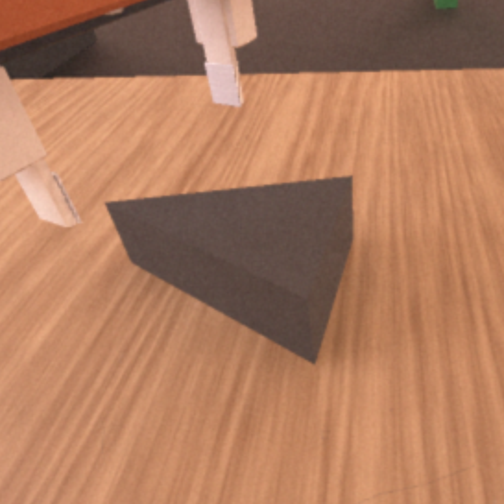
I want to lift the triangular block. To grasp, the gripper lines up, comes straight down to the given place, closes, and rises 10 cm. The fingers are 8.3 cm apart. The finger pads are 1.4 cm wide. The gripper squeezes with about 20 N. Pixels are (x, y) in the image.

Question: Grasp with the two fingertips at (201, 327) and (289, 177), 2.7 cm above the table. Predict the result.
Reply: It's held firmly, and lifts cleanly.
